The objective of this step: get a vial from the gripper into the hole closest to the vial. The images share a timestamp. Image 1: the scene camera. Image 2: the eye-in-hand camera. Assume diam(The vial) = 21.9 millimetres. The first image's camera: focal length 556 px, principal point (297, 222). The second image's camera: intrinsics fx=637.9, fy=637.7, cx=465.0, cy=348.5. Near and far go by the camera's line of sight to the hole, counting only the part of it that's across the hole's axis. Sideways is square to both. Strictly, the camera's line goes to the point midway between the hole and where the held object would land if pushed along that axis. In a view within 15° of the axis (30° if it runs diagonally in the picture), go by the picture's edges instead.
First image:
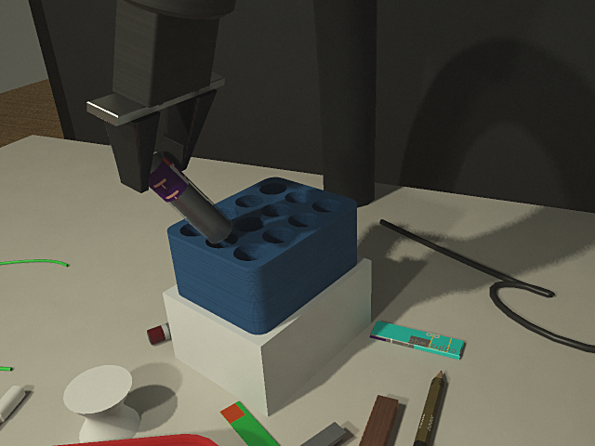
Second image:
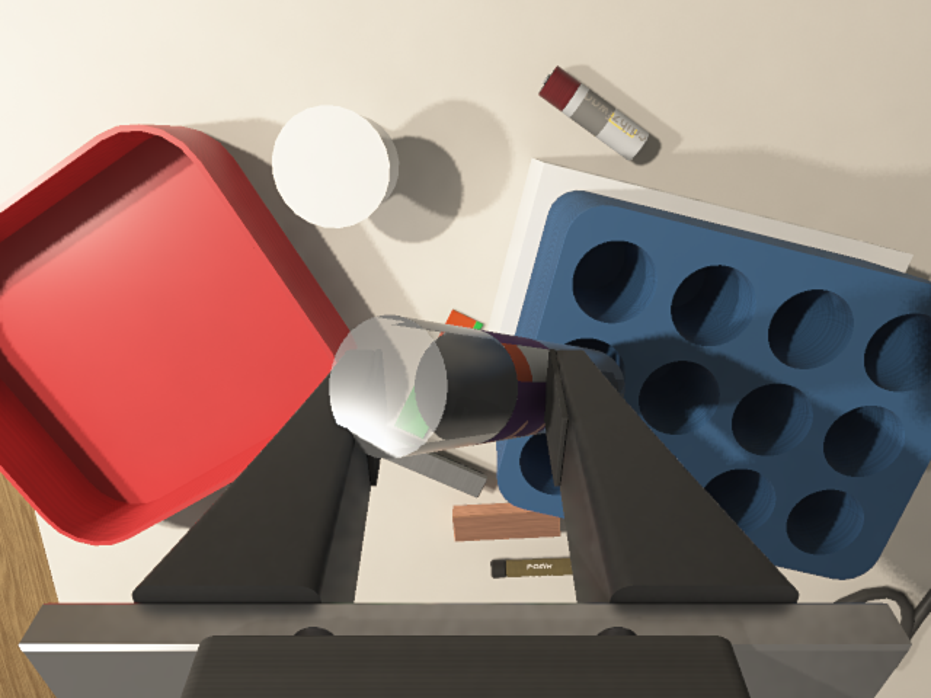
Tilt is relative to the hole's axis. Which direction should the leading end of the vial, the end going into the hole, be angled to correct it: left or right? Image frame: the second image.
left

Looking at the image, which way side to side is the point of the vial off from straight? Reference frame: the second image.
Right

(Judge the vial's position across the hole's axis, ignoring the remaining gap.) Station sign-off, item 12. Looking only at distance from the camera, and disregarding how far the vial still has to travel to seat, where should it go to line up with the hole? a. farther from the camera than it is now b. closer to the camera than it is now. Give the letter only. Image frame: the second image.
b

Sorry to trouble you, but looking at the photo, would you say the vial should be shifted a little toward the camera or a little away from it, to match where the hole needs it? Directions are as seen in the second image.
toward

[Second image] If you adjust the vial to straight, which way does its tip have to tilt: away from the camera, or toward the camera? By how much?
Toward the camera, 29.8 degrees
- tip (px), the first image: (221, 232)
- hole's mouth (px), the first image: (221, 239)
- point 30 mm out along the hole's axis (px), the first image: (217, 203)
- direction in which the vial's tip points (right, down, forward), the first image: [0.53, 0.59, 0.60]
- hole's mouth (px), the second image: (584, 376)
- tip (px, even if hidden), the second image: (588, 387)
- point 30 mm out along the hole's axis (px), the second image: (601, 417)
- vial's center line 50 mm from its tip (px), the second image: (518, 386)
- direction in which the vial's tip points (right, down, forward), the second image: [0.48, 0.05, 0.88]
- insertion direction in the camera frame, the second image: [0.03, -0.31, 0.95]
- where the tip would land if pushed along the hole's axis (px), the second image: (584, 379)
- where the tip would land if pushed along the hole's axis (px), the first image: (222, 240)
